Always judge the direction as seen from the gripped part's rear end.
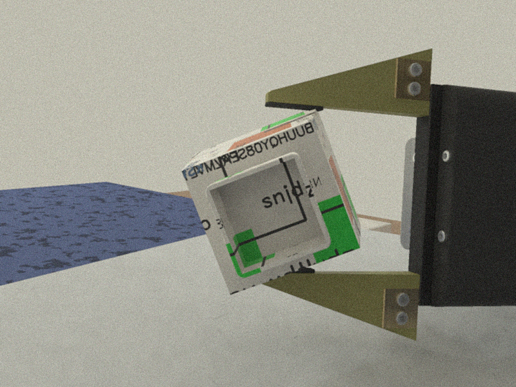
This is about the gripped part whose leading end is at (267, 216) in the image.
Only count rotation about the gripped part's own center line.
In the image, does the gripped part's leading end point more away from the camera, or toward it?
toward
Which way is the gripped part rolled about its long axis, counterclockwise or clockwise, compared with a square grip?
clockwise
